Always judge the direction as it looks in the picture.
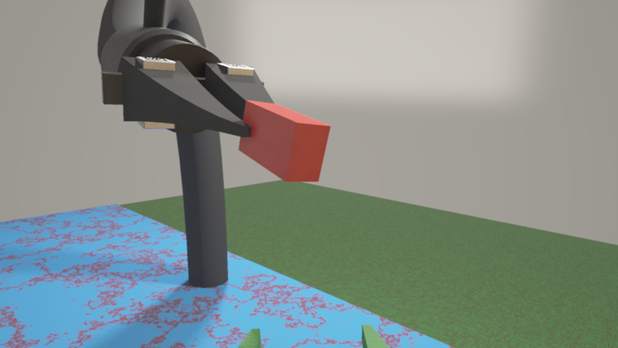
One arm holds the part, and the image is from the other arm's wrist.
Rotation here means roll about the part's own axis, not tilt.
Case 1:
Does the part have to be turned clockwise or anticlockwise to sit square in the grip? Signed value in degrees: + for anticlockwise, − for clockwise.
5
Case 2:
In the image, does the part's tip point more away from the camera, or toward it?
toward
